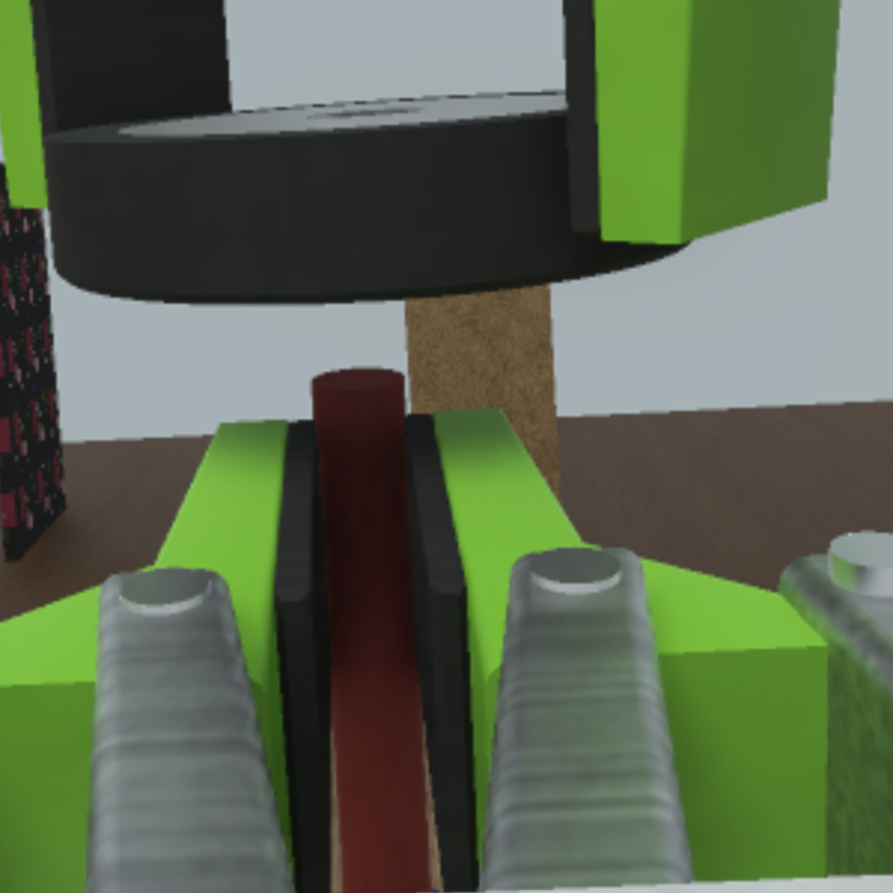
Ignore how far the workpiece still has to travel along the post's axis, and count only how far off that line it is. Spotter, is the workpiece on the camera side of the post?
No
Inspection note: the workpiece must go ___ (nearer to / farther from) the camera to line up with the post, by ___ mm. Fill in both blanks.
Nearer to, 3.3 mm
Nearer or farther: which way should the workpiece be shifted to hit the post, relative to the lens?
Nearer
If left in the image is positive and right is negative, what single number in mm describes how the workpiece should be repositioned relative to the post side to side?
+1.9 mm
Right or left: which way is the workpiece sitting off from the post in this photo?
right
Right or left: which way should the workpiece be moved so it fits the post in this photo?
left
